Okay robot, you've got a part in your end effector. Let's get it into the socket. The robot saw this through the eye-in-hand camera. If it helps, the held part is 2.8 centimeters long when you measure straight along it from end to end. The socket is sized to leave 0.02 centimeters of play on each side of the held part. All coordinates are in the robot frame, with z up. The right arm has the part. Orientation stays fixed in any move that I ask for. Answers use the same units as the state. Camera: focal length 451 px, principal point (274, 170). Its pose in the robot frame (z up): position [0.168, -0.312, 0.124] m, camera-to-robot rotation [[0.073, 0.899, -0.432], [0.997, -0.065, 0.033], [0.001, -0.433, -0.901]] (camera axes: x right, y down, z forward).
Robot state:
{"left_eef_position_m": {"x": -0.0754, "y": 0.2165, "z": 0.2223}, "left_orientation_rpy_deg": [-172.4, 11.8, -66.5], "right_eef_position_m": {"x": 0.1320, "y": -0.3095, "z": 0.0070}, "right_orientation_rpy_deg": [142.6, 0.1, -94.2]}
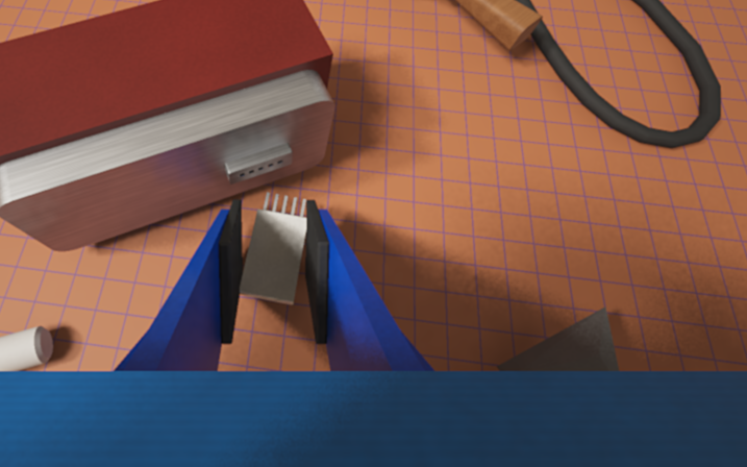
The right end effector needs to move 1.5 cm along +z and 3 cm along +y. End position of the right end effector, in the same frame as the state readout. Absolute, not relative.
{"x": 0.1320, "y": -0.2795, "z": 0.0220}

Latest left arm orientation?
[-172.4, 11.8, -66.5]

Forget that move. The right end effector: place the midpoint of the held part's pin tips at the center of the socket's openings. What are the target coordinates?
{"x": 0.1298, "y": -0.3160, "z": 0.0209}
